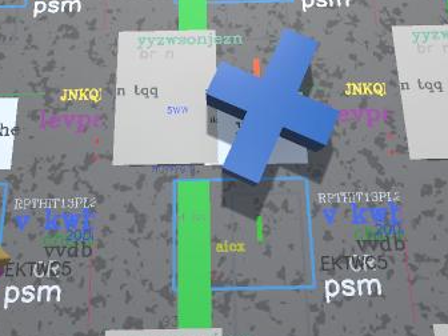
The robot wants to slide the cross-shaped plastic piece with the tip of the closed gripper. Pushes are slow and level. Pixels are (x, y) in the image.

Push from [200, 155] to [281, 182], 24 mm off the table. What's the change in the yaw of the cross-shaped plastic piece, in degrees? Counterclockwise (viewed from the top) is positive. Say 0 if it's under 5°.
40

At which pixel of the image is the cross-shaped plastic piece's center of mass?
[269, 107]

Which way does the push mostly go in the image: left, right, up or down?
right
